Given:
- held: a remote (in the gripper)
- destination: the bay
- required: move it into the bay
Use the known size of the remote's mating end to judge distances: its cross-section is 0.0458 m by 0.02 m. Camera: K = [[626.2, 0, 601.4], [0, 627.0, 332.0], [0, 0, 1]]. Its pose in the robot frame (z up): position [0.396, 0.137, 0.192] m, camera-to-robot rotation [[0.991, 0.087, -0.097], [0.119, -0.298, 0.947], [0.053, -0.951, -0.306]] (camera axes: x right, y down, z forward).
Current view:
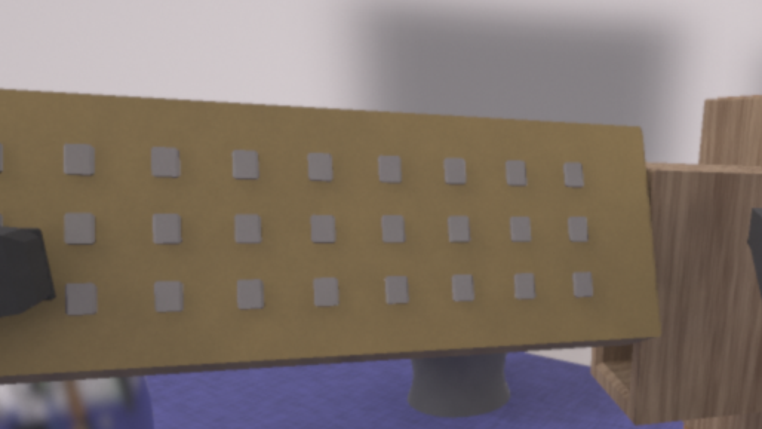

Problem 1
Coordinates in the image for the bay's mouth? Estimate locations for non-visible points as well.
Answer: (616, 287)
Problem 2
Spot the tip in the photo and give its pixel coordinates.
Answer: (636, 241)
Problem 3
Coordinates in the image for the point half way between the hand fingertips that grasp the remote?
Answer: (84, 248)
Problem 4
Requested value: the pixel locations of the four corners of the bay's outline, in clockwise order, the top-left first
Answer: (606, 184), (641, 194), (627, 394), (597, 362)
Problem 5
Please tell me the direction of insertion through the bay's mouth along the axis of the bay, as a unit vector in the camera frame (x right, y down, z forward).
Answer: [0.94, -0.05, 0.33]
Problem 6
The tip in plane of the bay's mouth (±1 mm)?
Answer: Yes
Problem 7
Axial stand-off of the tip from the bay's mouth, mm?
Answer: 0.5 mm
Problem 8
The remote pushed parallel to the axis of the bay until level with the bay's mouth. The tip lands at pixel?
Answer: (638, 241)
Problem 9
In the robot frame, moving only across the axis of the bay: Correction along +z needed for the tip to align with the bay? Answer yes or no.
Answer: No
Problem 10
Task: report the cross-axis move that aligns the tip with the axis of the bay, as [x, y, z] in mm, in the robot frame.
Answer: [-5.2, 10.7, -13.9]
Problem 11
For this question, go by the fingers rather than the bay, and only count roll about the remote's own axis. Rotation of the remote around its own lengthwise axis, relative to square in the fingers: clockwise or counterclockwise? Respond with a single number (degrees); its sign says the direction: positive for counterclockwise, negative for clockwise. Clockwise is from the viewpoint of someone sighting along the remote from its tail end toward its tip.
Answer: 24
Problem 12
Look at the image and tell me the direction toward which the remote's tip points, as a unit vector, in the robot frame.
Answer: [0.90, 0.44, 0.00]
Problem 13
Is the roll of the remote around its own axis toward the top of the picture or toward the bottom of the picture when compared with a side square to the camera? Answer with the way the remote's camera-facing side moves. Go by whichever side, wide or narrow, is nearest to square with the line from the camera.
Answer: Up
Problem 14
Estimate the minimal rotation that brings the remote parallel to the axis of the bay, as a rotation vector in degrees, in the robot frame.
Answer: [0, 0, 0]
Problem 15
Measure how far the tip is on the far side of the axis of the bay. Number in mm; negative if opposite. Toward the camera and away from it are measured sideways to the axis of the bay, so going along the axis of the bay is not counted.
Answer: -14.7
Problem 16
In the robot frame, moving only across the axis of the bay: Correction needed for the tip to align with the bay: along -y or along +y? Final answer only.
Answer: +y
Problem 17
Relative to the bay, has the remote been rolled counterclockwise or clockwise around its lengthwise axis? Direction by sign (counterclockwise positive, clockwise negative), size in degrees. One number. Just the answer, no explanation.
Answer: 24
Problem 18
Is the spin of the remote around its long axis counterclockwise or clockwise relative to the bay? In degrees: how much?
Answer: Counterclockwise, 24°
